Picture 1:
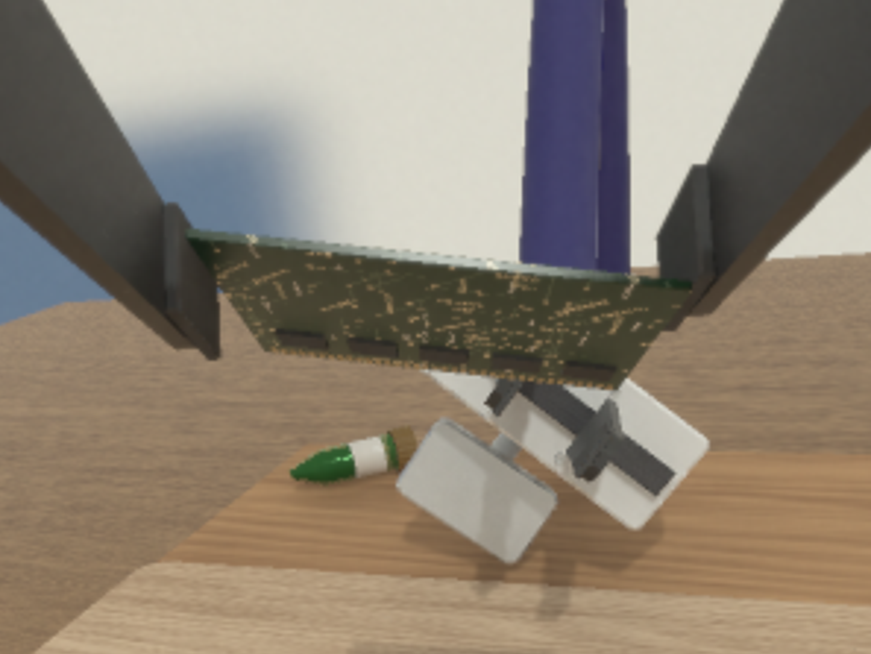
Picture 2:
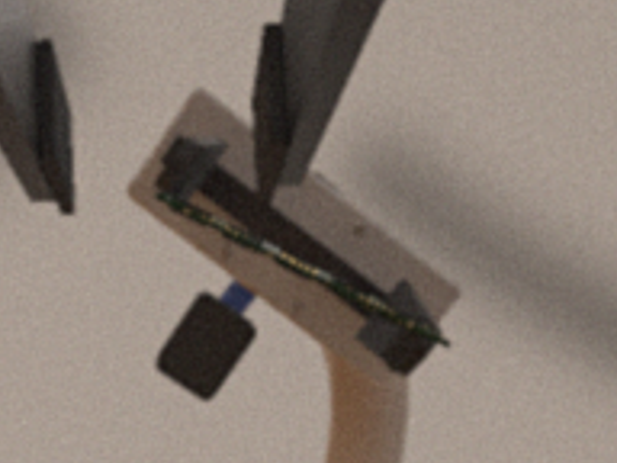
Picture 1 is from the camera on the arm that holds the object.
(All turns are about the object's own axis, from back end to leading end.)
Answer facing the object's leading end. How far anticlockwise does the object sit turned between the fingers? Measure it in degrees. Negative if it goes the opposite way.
10
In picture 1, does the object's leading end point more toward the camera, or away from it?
away
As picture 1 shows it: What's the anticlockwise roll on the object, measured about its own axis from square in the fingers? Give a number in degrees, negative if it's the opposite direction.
-10
